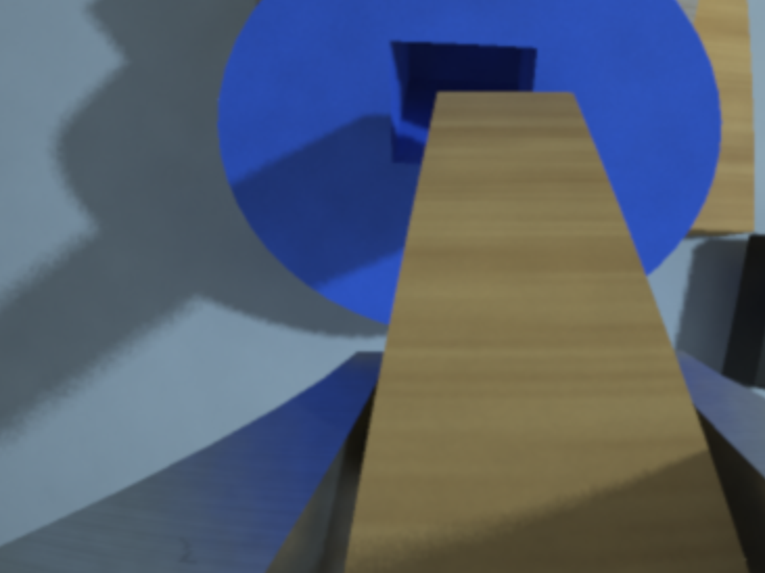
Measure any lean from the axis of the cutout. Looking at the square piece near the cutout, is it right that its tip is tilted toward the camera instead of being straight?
No
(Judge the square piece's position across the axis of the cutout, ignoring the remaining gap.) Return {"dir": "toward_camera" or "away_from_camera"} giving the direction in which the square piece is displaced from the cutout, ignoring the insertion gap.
{"dir": "away_from_camera"}
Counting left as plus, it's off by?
-10 mm
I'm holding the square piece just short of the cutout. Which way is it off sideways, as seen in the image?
Right.
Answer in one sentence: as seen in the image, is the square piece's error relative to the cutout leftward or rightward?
Its error is rightward.
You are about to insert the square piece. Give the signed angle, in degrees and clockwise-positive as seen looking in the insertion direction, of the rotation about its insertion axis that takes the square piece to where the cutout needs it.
+3°
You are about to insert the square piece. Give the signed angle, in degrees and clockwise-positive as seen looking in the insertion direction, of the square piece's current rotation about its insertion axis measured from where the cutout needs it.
-3°
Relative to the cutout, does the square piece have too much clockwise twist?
No.
